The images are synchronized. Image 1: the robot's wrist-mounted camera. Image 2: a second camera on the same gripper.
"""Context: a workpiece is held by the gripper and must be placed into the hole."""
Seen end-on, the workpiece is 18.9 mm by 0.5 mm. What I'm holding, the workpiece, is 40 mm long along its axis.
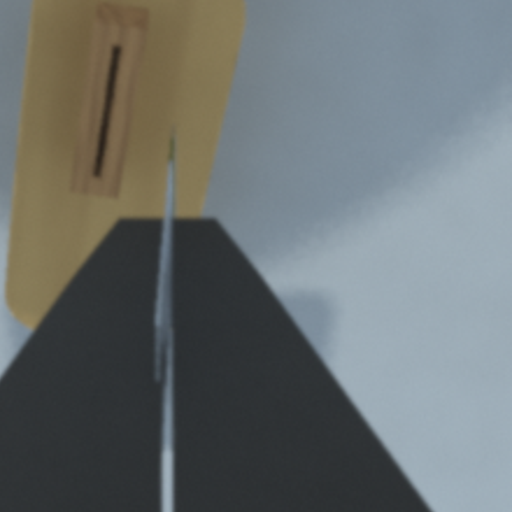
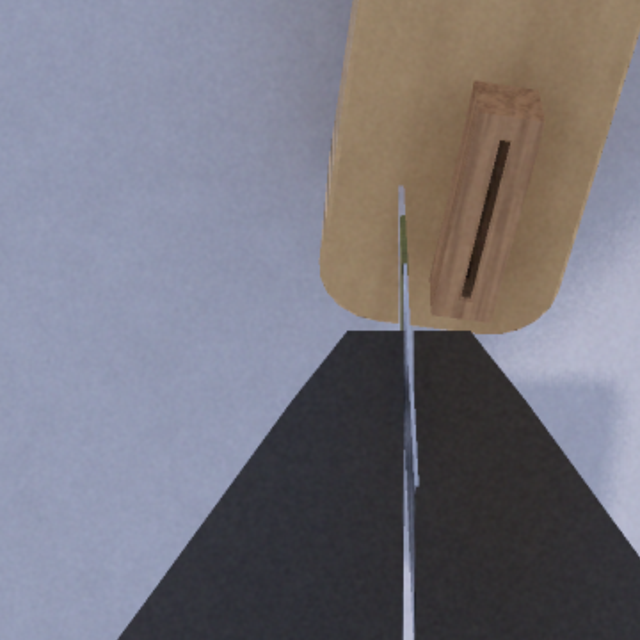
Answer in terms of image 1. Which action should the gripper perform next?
Tilt the workpiece's back end 2° right and 7° away from the camera, pivoting on its tip. Turn it 10° clockwise, as seen from its back end. Move the workpiece 9 mm left and 3 mm towards the camera. Then guide it straight in.

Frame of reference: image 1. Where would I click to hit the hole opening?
[106, 115]

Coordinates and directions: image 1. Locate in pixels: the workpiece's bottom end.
[173, 198]

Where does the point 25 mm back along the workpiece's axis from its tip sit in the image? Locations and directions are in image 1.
[165, 319]

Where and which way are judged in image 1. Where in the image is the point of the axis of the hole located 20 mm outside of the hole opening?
[94, 202]

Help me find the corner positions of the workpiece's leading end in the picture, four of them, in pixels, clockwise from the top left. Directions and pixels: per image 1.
[171, 126], [175, 126], [174, 264], [171, 264]

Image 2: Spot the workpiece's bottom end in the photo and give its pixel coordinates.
[401, 266]

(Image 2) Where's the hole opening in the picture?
[484, 224]

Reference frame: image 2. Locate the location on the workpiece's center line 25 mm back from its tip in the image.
[412, 491]

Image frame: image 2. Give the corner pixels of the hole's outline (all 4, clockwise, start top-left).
[500, 141], [511, 143], [470, 299], [461, 298]

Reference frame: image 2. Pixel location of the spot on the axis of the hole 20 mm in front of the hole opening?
[498, 349]

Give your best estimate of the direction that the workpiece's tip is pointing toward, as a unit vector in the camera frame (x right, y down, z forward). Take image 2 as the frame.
[-0.04, -0.69, 0.73]

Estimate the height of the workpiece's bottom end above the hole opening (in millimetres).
13 mm

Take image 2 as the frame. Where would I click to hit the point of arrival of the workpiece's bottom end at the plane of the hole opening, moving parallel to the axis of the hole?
[400, 191]

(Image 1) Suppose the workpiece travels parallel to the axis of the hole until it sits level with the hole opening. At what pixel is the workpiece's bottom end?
[173, 142]
